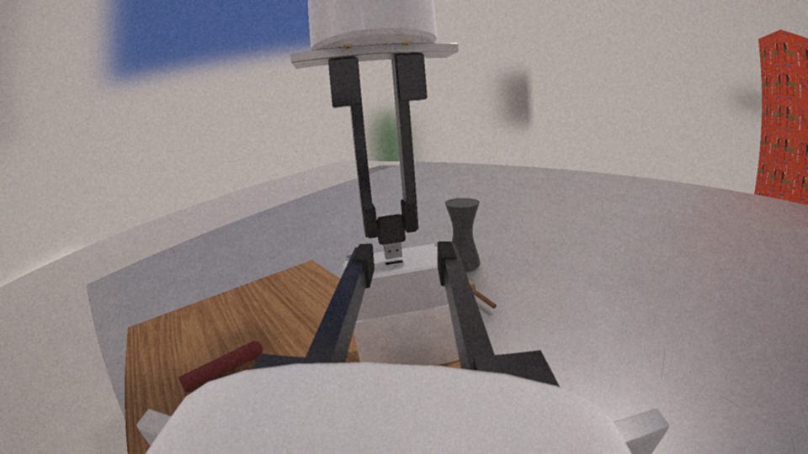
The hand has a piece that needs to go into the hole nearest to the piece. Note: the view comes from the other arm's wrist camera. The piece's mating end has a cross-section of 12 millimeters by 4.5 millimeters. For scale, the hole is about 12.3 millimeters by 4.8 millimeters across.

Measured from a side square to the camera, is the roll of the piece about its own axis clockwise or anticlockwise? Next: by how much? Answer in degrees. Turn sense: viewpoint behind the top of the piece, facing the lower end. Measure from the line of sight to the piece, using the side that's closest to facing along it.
Unclear from this view: probably between 3 deg clockwise and 25 deg anticlockwise. I'd look again from closer, or from another side.
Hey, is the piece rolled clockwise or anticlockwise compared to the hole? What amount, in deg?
Can't tell exactly from this view: somewhere between 4 deg clockwise and 23 deg anticlockwise. A closer look or another angle would help.
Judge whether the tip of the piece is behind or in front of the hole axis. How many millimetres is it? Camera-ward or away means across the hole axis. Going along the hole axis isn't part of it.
0.1 mm behind
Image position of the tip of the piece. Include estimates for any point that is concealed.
(393, 257)
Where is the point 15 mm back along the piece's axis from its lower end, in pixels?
(391, 237)
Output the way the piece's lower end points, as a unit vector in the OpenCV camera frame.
[0.08, 0.94, 0.34]
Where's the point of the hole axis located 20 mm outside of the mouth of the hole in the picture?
(391, 236)
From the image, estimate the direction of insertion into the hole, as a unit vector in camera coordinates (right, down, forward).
[0.08, 0.94, 0.34]
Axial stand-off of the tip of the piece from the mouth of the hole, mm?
4.3 mm
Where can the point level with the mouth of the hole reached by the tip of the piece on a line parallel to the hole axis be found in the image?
(394, 262)
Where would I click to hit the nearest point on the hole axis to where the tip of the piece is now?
(393, 257)
